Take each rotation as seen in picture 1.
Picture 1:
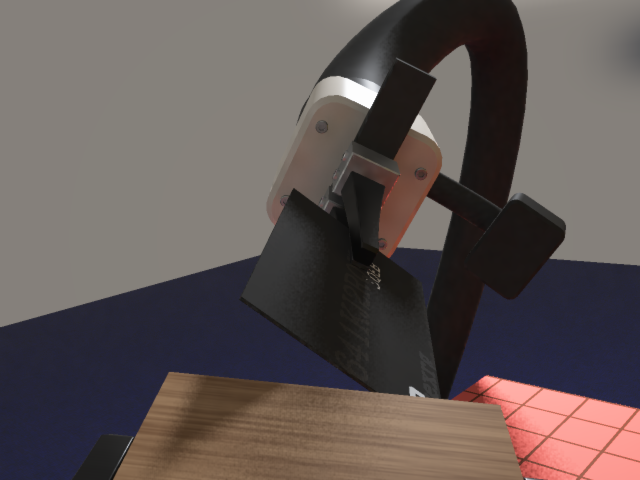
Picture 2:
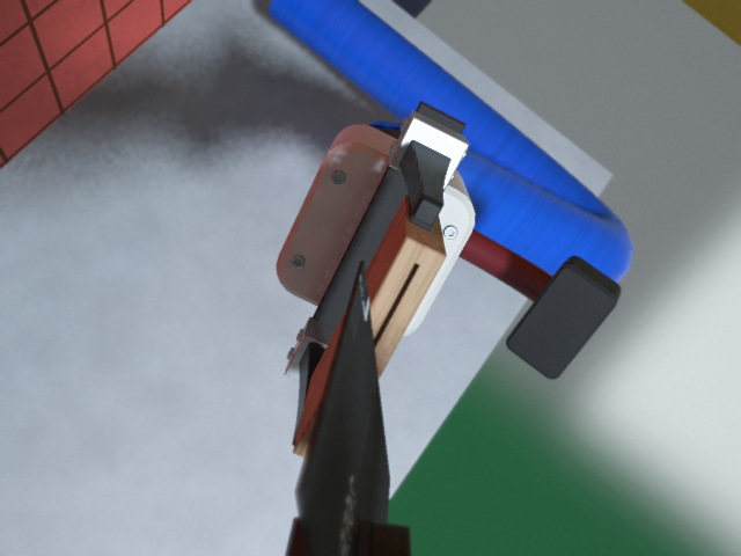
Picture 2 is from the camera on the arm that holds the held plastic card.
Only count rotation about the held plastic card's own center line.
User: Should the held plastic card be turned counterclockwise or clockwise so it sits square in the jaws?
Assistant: counterclockwise
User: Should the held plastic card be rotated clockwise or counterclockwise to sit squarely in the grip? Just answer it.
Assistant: counterclockwise
